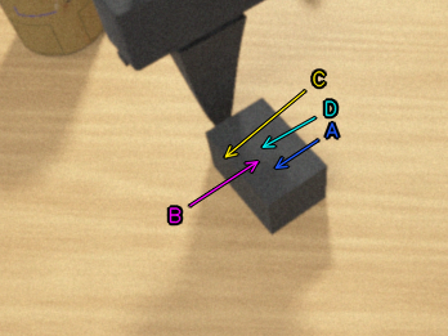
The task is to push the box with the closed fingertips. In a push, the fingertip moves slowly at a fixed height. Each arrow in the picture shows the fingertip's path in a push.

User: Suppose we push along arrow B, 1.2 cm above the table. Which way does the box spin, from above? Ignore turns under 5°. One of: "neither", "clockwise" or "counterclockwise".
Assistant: clockwise
